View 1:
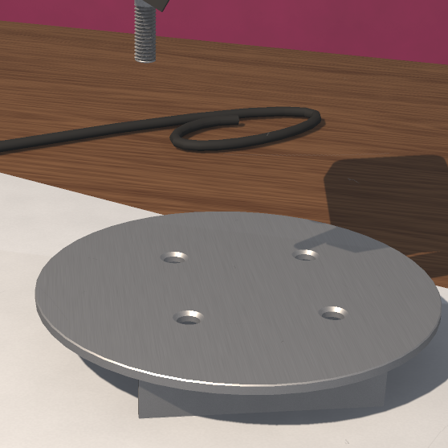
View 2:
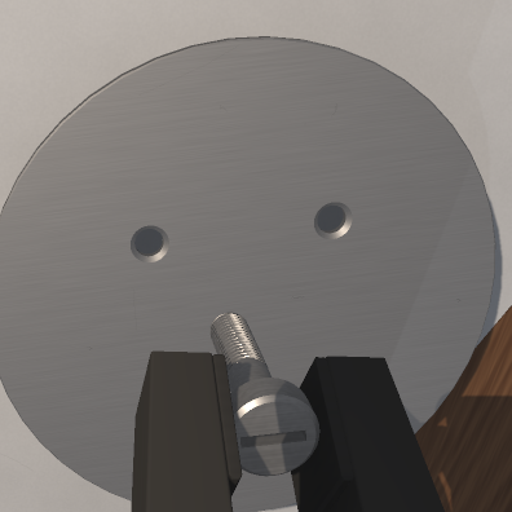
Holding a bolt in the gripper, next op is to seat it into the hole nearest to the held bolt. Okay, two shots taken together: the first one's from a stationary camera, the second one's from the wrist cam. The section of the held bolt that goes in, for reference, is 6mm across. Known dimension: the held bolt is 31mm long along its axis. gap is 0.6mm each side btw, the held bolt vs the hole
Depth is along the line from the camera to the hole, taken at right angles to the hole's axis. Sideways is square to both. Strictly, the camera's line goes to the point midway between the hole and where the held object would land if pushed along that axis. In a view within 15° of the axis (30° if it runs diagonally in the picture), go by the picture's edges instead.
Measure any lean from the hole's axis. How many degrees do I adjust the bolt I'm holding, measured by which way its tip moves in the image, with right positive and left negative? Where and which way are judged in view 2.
-2°

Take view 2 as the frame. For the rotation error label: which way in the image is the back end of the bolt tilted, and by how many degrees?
Left, 2°

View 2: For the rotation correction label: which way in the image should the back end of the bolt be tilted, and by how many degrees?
Right, 2°

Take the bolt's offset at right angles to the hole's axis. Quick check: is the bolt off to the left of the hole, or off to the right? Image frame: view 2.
It's off to the right.

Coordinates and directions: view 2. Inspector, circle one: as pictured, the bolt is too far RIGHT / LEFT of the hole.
Right

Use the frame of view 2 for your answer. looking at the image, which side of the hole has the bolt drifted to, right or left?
right

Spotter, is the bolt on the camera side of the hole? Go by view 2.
Yes

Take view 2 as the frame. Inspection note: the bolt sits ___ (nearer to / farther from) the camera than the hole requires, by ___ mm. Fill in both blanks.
Nearer to, 12 mm

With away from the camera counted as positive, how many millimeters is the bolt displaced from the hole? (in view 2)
-12 mm
